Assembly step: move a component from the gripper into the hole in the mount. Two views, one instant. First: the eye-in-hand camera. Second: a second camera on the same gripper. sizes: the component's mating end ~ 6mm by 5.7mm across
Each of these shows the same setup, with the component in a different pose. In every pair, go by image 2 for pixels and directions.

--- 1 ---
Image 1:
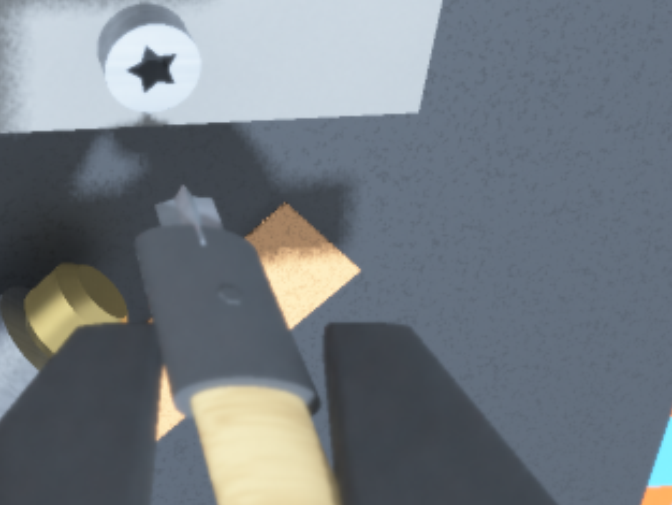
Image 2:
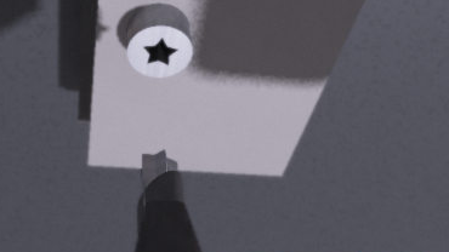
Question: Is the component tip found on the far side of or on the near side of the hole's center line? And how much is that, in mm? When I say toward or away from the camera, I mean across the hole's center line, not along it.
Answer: 3 mm to the near side
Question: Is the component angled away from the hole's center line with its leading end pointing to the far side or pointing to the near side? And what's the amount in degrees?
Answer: 1 degree to the far side
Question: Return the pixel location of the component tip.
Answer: [157, 161]
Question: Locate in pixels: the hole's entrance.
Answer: [159, 52]
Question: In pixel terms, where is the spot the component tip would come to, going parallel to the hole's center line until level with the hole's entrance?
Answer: [151, 42]

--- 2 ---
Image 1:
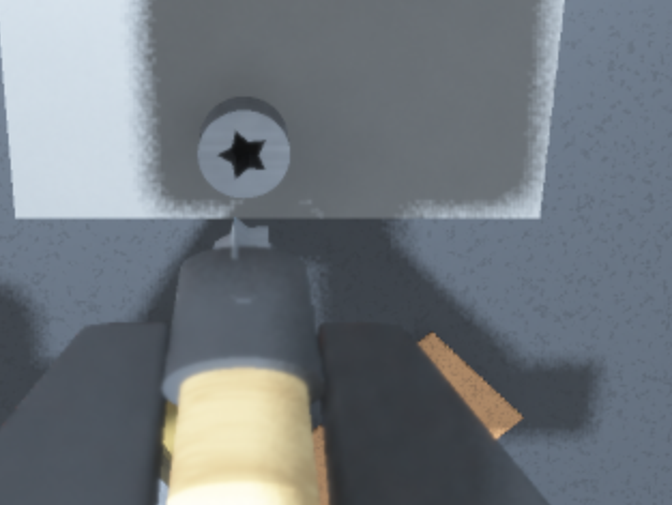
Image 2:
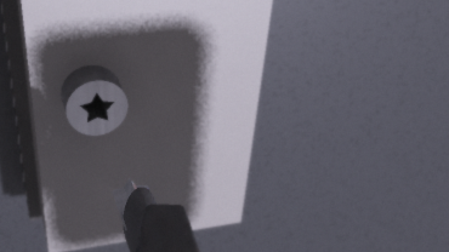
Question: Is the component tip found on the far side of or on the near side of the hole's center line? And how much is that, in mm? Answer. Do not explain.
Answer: 0 mm
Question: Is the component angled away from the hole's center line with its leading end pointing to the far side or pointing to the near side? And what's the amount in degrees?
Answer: 0 degrees
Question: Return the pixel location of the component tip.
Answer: [129, 192]
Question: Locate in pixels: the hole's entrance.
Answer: [97, 108]
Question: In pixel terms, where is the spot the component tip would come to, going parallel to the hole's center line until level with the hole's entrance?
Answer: [97, 108]

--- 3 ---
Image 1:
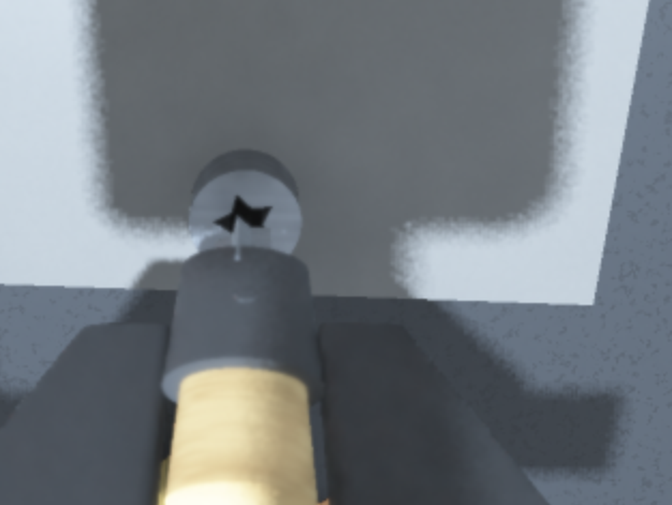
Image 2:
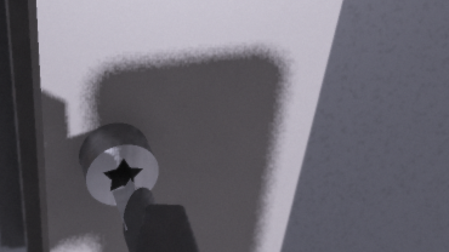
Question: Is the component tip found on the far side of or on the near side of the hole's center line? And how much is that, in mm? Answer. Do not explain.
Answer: 0 mm
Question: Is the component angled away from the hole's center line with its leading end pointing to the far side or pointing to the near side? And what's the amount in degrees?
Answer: 0 degrees
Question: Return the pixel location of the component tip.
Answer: [129, 193]
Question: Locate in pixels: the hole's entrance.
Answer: [122, 176]
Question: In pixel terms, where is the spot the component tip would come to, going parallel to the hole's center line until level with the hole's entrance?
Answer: [123, 176]

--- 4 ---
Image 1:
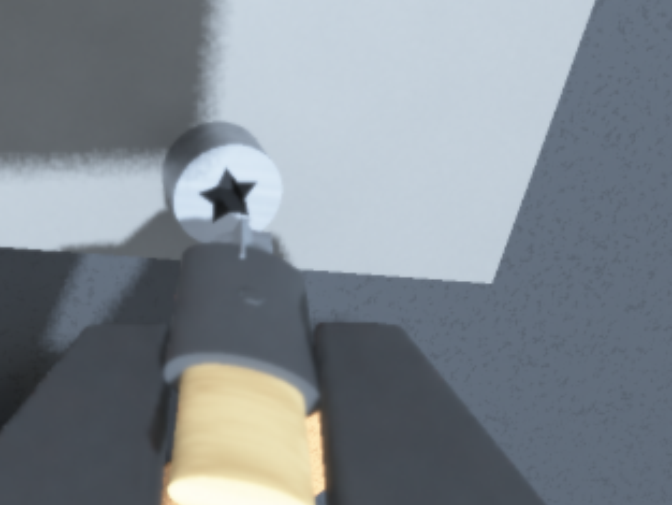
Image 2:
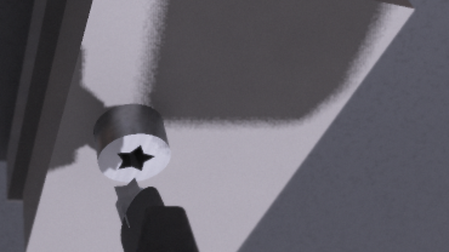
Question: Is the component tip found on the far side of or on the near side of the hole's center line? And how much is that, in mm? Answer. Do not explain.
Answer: 0 mm
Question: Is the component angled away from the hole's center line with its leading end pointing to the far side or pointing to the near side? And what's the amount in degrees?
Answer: 14 degrees to the far side
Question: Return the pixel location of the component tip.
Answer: [129, 192]
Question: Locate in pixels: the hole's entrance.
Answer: [134, 159]
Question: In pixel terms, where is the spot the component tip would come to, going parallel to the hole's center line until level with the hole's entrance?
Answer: [123, 159]

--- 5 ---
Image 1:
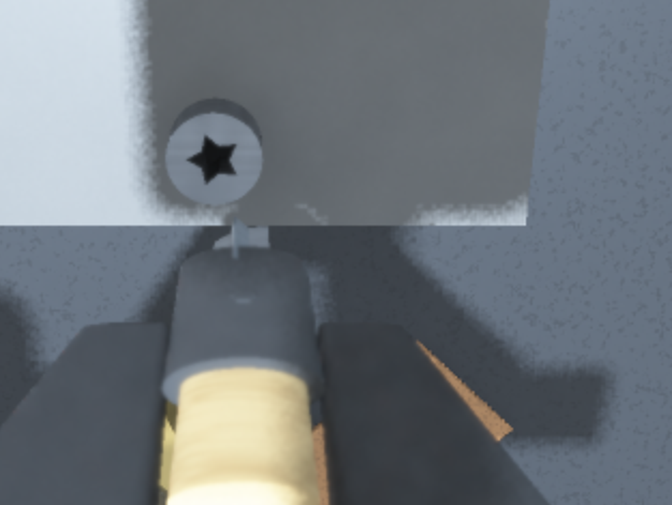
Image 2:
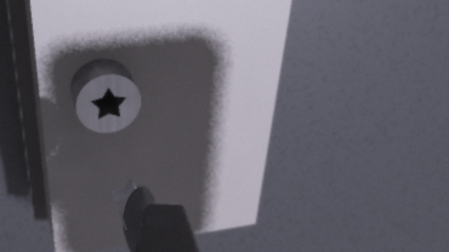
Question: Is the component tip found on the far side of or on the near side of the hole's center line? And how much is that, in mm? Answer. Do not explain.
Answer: 3 mm to the far side
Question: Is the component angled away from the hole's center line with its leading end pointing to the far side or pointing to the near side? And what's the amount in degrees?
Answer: 0 degrees
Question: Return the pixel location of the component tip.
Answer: [129, 192]
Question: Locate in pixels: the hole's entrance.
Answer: [108, 104]
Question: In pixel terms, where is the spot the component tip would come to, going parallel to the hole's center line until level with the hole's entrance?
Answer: [102, 122]

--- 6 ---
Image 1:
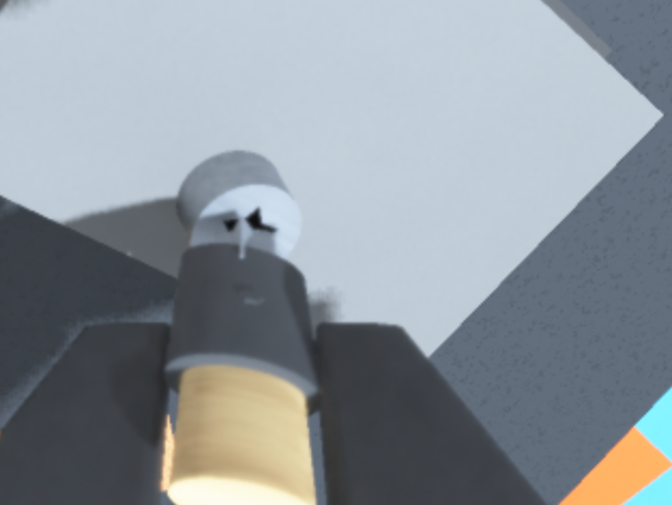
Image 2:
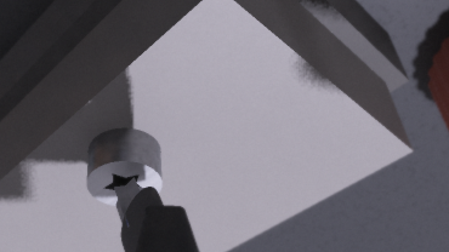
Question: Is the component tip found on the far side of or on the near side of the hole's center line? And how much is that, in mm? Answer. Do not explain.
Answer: 1 mm to the near side
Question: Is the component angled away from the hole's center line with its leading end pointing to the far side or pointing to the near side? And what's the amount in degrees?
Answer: 16 degrees to the far side
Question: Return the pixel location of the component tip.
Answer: [129, 192]
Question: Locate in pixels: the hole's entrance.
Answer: [124, 185]
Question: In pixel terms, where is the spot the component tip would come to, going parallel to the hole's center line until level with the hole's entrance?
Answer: [129, 181]
